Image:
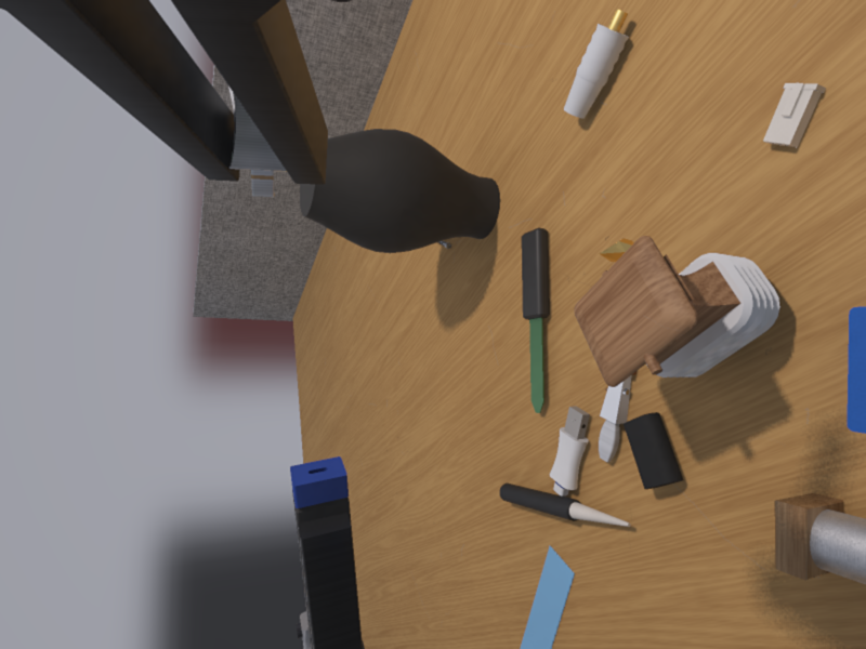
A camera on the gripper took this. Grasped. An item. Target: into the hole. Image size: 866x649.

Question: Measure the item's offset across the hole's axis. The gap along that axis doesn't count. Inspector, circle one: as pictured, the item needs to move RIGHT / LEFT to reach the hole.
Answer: Right
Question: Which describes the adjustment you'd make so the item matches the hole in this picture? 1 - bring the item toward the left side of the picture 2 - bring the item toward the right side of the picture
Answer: 2
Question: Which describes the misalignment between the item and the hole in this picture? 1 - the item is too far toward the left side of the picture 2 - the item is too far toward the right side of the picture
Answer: 1
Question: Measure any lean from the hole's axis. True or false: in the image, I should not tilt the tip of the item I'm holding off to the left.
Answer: True
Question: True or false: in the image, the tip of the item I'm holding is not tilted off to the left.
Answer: False
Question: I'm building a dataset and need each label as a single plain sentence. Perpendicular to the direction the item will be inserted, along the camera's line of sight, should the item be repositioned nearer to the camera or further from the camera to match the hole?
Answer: It should be repositioned further from the camera.
